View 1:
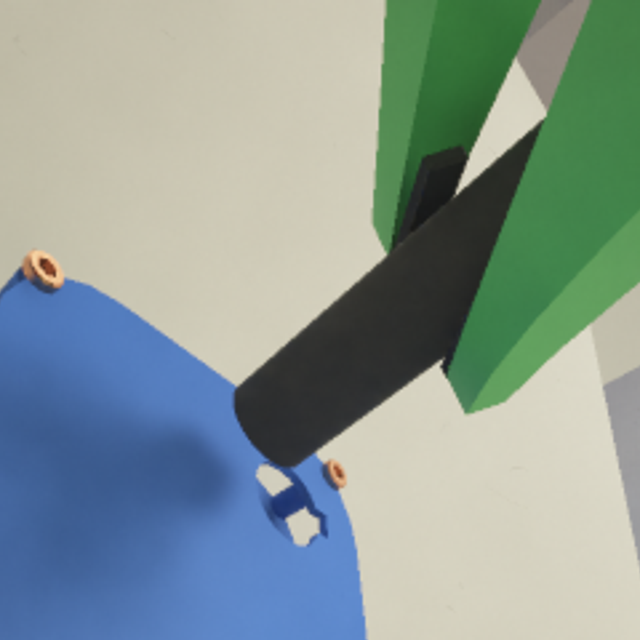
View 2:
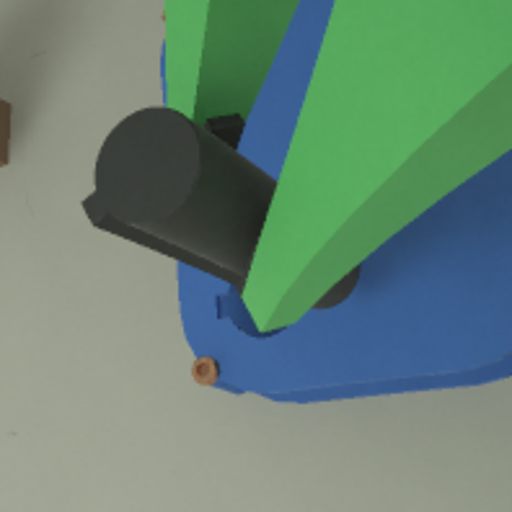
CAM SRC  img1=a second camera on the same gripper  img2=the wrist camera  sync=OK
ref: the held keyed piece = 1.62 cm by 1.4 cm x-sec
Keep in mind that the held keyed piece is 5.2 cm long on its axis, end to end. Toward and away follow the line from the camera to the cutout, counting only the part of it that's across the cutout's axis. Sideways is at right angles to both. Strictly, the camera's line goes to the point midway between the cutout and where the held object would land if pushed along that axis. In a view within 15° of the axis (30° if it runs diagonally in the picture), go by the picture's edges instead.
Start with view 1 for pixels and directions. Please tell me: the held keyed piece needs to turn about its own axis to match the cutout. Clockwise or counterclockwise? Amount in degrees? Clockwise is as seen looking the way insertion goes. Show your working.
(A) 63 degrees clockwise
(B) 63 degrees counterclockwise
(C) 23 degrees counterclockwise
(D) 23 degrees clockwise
Across its leading end, its midline runs from [250, 386] to [284, 468]
Matched to the cutout, that would run from [262, 392] to [272, 463]
So it's rolled about 23° counterclockwise
Answer: D

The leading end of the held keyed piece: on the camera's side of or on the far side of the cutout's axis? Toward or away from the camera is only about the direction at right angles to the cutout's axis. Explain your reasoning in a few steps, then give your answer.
View 1: leading end at [267, 426], cutout at [288, 502]
View 2: leading end at [320, 268], cutout at [263, 297]
Let g be the gap along the axis, d the offset away from view 1's camera, and s the offset downward in view 1
s ≈ -11.4 mm
In view 1 it looks 2.7 mm out along the axis: 0.86 g + 0.5 d + 0.03 s = 2.7
In view 2 it looks -9.1 mm across the axis (down is positive): 0.99 d - 0.11 s = -9.1
Solving: g = 9.6 mm, d = -10.5 mm
Answer: camera's side

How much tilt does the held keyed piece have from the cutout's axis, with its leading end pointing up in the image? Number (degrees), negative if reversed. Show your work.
Leading end at [267, 426]
30 mm back along its center line: [447, 282]
If it were straight, that would be at [453, 297]
The difference has a component of 16.8 px up in the image
At about 8.61 px/mm, that's 16.8 / 8.61 = 2.0 mm
Its rear end leans asin(2.0 / 30) = 4° that way, so its leading end points down in the image
Answer: -4
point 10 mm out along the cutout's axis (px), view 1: [337, 473]
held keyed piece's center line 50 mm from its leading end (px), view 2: [155, 169]
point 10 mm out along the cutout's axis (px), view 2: [237, 282]
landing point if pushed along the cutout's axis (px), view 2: [341, 284]
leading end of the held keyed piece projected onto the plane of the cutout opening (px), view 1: [220, 459]
